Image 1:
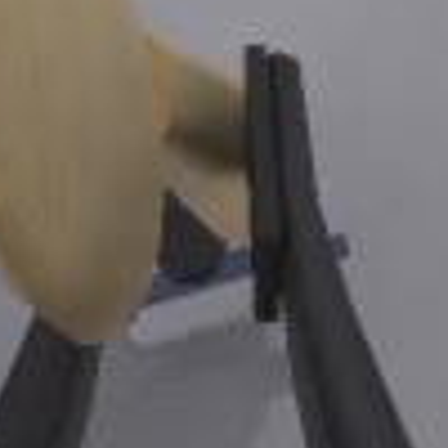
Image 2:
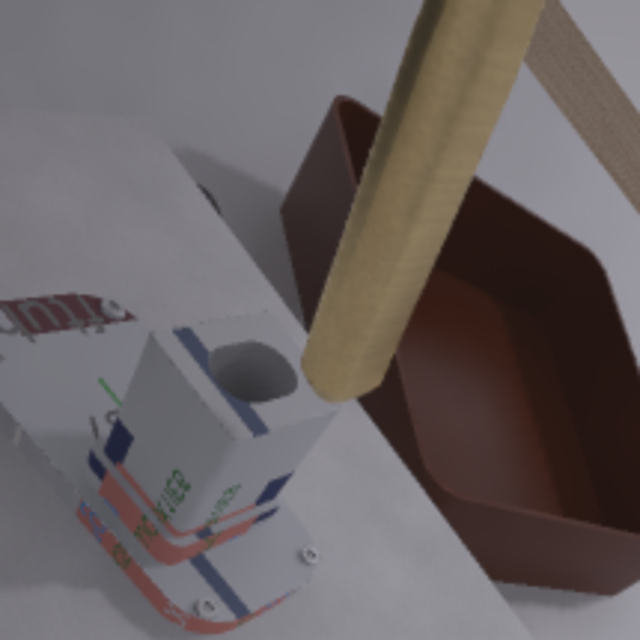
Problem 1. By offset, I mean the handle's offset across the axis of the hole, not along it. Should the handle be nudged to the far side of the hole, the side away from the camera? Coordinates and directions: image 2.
Yes
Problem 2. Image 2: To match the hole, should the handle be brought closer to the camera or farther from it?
Farther
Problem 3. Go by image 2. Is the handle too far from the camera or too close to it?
Too close to the camera, by 8 mm.
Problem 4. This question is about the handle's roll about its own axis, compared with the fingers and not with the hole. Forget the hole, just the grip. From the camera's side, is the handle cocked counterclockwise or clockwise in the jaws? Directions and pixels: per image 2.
counterclockwise
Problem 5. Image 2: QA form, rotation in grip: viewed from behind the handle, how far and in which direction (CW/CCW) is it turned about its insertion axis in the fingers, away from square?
14° CCW
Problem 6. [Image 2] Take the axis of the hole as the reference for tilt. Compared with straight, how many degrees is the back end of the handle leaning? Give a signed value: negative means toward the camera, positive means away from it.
+5°
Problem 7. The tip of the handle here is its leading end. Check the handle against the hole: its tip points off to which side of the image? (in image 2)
Right
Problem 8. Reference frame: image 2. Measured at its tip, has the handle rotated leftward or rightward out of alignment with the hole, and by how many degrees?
Rightward, 10°
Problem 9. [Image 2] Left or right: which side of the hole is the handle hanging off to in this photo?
right
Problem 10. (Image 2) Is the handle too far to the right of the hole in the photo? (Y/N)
Y
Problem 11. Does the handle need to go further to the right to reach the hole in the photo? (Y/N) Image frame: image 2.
N
